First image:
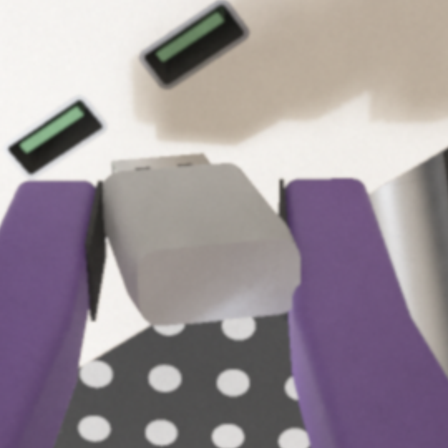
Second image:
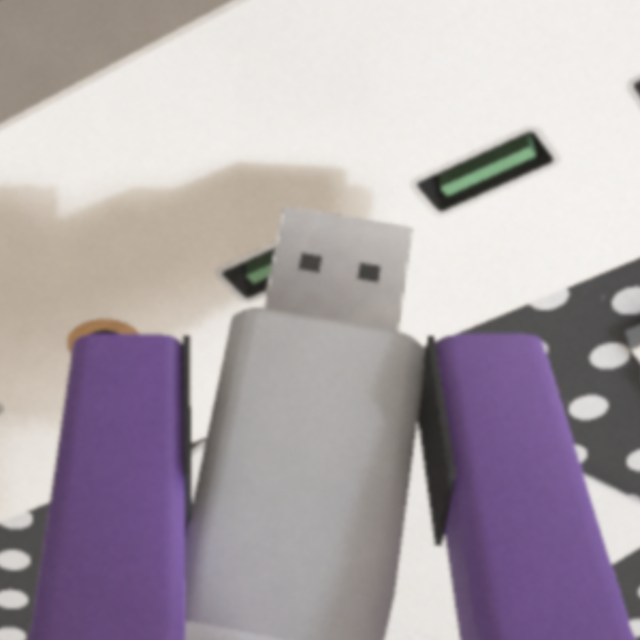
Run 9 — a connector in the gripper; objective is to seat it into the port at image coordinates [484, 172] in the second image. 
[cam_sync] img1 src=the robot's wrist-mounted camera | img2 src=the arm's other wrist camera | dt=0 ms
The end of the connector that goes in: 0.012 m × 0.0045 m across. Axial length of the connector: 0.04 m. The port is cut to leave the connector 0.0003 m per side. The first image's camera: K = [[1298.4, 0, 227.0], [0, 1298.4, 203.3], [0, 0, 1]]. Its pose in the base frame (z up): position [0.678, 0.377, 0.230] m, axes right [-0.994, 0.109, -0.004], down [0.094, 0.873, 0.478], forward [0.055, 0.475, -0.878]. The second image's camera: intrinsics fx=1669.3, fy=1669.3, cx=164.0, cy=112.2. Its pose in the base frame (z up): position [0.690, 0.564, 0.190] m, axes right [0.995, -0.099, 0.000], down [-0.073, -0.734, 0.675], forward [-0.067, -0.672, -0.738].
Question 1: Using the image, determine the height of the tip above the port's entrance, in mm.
8.4 mm

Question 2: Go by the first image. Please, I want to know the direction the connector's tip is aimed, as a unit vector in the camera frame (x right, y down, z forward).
[-0.20, -0.29, 0.94]

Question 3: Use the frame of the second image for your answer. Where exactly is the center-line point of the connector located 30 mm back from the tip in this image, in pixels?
(295, 532)

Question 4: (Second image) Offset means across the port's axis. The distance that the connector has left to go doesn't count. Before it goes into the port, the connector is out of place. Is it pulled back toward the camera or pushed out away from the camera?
Pulled back

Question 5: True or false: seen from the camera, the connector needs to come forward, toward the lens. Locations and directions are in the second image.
False

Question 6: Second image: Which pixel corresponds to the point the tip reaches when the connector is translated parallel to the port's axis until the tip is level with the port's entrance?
(339, 164)

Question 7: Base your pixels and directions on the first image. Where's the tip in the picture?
(158, 173)

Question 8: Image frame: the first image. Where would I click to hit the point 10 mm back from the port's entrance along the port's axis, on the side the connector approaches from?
(45, 172)

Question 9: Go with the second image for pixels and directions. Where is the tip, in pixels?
(347, 227)

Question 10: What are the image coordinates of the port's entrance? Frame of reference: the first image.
(55, 137)

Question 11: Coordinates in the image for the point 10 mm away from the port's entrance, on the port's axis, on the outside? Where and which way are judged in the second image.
(500, 248)

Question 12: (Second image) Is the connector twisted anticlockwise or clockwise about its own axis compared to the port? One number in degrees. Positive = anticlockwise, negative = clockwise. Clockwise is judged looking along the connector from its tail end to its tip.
-34.7

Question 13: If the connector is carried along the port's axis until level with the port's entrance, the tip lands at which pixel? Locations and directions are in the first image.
(161, 144)

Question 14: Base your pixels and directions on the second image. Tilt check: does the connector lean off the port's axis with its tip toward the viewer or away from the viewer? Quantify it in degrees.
toward, 8.8 degrees

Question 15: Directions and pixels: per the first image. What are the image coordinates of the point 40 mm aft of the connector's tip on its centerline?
(219, 281)

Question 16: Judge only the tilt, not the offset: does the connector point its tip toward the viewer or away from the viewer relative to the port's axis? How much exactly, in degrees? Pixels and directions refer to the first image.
away, 13.8 degrees

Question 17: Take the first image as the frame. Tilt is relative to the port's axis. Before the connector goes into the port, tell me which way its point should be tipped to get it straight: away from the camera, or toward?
Toward
